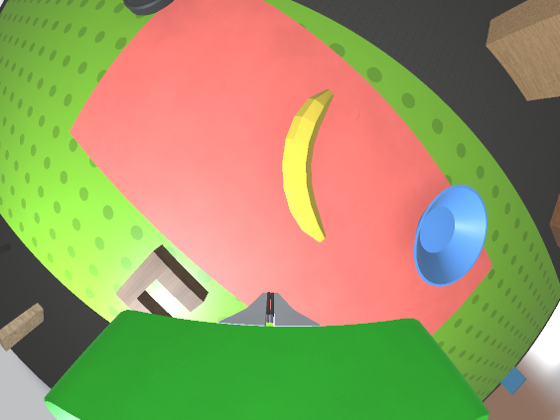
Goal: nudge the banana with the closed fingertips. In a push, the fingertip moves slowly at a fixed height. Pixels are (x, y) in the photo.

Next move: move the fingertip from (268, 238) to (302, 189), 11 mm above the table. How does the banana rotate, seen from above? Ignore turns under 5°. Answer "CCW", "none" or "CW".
CCW

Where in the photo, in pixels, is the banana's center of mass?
(304, 164)

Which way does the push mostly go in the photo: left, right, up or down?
up
